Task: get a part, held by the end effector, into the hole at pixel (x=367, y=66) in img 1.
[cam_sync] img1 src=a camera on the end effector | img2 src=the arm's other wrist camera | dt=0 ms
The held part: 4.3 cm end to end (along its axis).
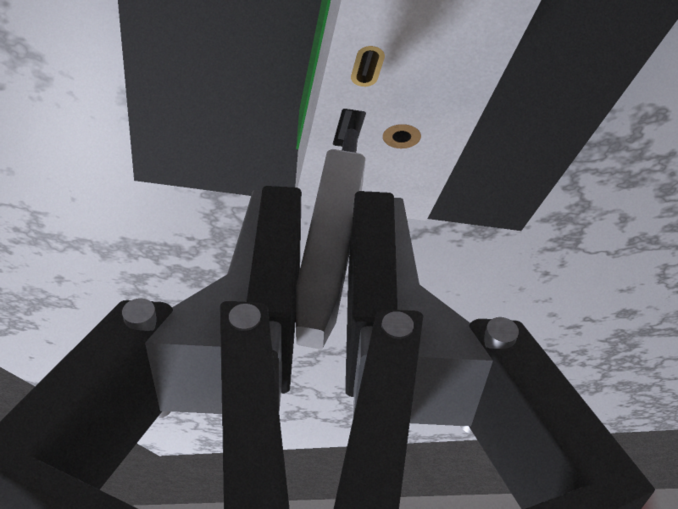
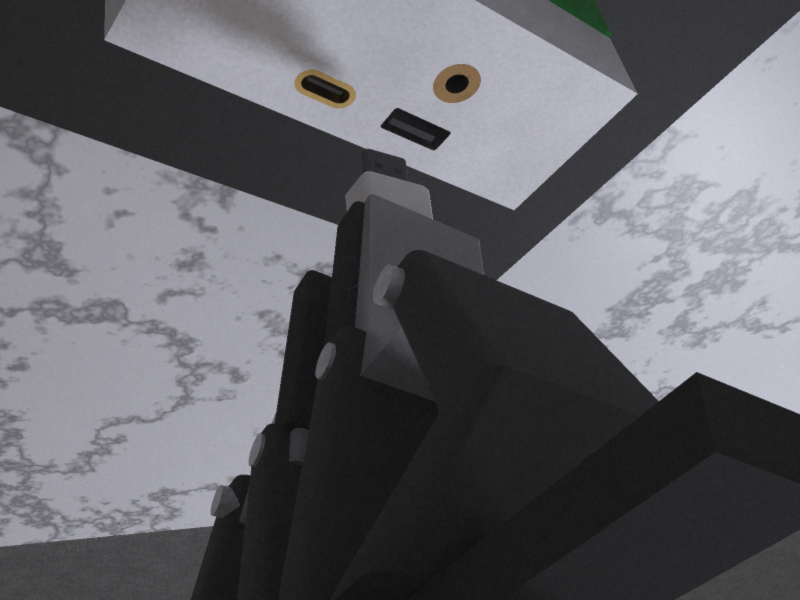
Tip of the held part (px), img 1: (351, 141)
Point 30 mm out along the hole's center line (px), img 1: (364, 196)
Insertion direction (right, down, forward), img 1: [0.04, -0.87, 0.50]
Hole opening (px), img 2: (325, 89)
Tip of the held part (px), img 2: (383, 156)
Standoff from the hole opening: 10.2 mm
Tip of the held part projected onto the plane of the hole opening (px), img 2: (373, 115)
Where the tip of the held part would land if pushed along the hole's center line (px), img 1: (352, 101)

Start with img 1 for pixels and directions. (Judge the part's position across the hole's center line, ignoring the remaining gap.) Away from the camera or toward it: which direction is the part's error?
Away from the camera.

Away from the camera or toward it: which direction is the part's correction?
Toward the camera.

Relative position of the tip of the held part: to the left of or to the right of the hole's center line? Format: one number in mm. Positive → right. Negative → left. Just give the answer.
-2.7

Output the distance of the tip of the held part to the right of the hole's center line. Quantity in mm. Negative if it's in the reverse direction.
-2.7

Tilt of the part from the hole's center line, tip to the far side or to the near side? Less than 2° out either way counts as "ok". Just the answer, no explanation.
ok

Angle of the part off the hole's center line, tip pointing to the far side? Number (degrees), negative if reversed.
1

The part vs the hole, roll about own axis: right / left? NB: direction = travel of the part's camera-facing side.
Left

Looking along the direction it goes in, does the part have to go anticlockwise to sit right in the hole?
No

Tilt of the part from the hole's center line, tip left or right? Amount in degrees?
Right, 8°

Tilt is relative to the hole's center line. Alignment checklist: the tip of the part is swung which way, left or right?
right

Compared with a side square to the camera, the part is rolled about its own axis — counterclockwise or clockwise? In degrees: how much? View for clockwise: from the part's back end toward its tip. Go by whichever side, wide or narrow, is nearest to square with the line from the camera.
Counterclockwise, 4°
